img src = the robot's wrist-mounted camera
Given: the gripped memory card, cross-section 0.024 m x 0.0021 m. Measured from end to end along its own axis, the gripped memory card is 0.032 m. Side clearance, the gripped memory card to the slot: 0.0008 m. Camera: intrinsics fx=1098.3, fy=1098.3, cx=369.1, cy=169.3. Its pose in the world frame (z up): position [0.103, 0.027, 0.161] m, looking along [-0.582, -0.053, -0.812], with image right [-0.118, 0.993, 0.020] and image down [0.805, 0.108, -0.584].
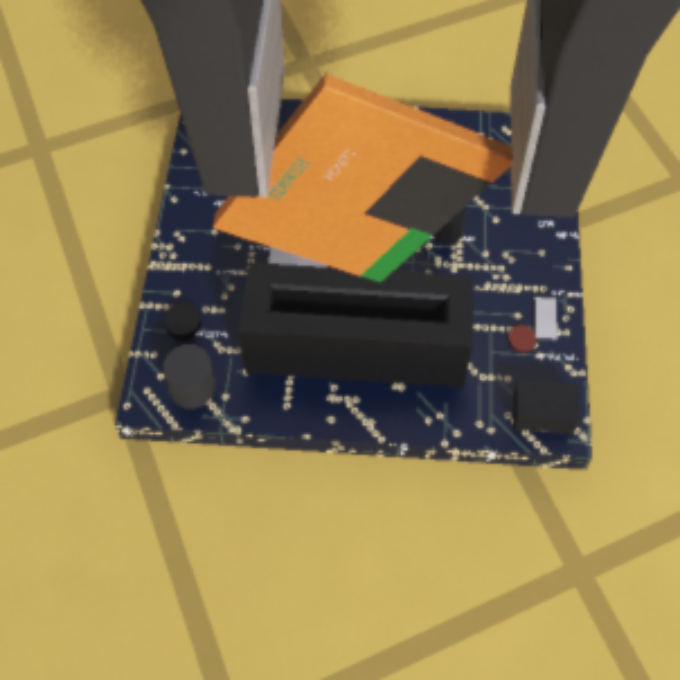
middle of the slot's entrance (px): (358,303)
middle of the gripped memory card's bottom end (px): (299,249)
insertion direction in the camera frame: [-0.02, 0.58, 0.81]
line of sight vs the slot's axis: 29 deg
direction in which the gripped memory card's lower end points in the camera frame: [-0.47, 0.50, 0.73]
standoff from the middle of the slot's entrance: 19 mm
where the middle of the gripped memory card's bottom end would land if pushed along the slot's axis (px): (303,319)
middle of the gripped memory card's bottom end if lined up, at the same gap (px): (359,232)

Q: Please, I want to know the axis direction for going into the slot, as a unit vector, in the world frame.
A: [0.00, 0.00, -1.00]

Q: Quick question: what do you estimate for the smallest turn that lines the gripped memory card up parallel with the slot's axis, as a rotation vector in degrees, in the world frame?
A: [27, 2, 0]

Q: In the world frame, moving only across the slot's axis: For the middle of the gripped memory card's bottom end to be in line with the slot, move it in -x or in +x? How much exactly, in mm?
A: -x, 4 mm

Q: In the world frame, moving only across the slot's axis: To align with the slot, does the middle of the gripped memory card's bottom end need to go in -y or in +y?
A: +y

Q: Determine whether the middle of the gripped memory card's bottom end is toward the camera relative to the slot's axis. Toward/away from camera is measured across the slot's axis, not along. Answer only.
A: yes

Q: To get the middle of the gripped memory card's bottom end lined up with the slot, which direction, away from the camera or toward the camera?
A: away

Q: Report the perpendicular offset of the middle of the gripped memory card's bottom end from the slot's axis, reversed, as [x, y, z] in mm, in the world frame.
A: [-3.7, 7.5, 0.0]

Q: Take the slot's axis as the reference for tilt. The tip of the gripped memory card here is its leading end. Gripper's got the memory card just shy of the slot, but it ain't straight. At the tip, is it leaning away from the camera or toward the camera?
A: Away

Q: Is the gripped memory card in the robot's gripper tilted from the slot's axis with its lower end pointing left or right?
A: left
